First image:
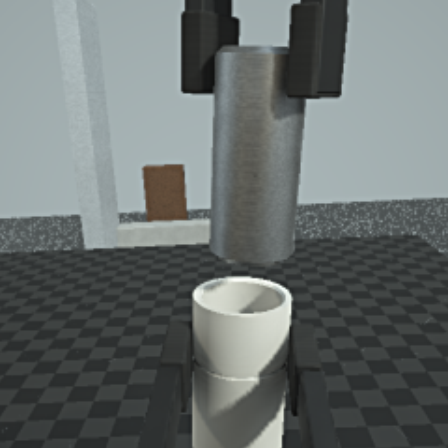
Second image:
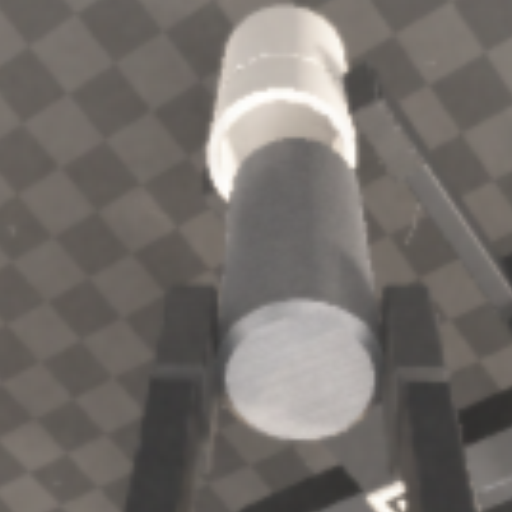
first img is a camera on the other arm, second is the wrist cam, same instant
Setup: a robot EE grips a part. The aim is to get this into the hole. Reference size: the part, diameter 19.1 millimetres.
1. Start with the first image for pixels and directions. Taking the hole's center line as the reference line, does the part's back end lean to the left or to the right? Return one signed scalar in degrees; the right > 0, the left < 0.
1
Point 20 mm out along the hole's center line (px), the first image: (245, 212)
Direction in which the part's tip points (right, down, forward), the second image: [0.03, -0.40, 0.92]
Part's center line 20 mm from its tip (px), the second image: (296, 263)

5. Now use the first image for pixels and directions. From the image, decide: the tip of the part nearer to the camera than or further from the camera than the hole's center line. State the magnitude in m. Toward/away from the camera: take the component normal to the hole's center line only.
Nearer, 0.001 m
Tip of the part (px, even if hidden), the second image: (294, 191)
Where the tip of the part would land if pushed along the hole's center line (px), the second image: (294, 159)
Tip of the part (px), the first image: (250, 254)
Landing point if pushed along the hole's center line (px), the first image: (249, 297)
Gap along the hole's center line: 0.011 m
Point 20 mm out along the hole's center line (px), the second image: (279, 220)
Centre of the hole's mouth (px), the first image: (242, 294)
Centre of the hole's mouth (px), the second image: (281, 157)

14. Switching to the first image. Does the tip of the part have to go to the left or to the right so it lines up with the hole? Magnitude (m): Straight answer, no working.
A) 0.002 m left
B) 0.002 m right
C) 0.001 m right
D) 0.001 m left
A

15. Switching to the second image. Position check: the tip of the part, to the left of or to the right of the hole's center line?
Right

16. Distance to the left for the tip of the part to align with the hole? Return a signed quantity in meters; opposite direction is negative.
0.002

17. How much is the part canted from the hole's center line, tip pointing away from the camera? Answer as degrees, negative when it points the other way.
0
